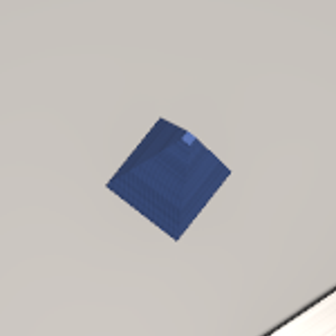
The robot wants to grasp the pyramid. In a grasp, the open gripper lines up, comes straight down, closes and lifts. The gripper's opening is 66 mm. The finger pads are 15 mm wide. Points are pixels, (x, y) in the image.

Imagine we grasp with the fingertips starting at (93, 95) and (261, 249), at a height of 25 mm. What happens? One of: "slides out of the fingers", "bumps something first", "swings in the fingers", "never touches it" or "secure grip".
secure grip
